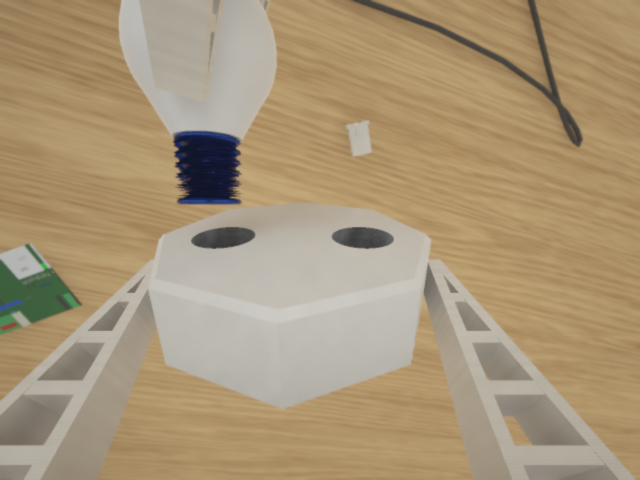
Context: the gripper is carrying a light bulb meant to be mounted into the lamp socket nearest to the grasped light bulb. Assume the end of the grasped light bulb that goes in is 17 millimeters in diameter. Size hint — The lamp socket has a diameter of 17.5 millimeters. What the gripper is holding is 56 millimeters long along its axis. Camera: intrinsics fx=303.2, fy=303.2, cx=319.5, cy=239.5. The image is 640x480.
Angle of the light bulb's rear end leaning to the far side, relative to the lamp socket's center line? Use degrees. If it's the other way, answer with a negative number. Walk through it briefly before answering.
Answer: If it were straight, the light bulb would be seen about 76° from end-on
It's seen about 91° from end-on
Its rear end leans 91 - 76 = 15° to the far side, so its leading end points to the near side
Answer: 15

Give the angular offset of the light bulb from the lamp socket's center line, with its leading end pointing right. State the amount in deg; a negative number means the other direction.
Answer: -5

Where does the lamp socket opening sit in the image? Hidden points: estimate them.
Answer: (224, 236)

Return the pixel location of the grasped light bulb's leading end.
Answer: (210, 204)

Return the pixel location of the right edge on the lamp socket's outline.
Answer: (255, 233)

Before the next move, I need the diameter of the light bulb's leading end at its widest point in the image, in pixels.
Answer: 61 px

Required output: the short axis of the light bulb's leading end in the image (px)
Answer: 1 px

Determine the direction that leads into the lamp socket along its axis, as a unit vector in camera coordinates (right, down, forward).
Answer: [0.00, 0.93, 0.36]

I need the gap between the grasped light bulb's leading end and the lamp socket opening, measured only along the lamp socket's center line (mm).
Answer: 9.9 mm

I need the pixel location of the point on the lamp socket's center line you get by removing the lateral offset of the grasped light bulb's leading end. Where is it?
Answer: (220, 202)

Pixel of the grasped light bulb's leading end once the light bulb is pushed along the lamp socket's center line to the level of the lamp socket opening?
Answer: (215, 239)

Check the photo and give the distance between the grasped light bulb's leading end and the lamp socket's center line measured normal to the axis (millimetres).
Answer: 2.7 mm
